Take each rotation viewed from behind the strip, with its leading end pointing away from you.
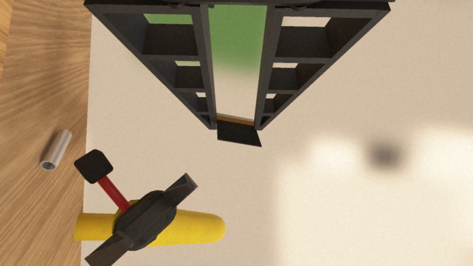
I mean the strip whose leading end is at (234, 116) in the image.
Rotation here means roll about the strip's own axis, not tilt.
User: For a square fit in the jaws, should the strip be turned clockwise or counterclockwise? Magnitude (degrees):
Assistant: Counterclockwise, 12°
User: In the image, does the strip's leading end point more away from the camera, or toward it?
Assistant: Away
